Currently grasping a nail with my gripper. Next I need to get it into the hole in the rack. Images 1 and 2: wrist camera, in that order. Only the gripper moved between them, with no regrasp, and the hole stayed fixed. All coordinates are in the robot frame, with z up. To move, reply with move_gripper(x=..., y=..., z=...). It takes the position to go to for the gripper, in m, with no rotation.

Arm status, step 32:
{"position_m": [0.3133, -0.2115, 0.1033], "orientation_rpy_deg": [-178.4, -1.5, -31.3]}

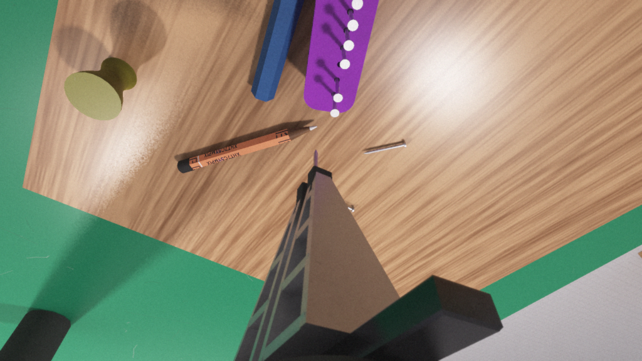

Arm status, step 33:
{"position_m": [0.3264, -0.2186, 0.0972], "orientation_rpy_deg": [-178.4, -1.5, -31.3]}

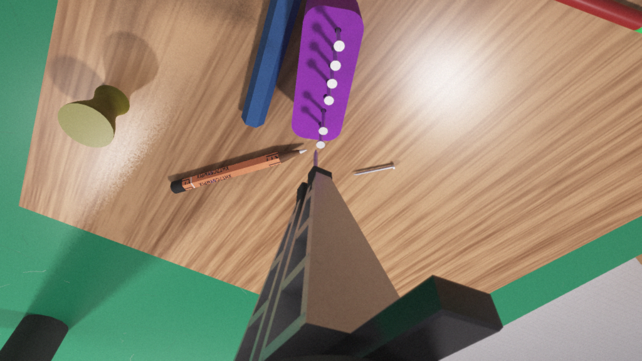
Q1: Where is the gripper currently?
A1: [0.3264, -0.2186, 0.0972]
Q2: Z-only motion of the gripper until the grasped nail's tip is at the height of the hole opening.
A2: move_gripper(x=0.3264, y=-0.2186, z=0.0625)
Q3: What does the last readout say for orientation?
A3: [-178.4, -1.5, -31.3]
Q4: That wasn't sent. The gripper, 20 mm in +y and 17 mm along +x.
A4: move_gripper(x=0.3434, y=-0.1986, z=0.0972)
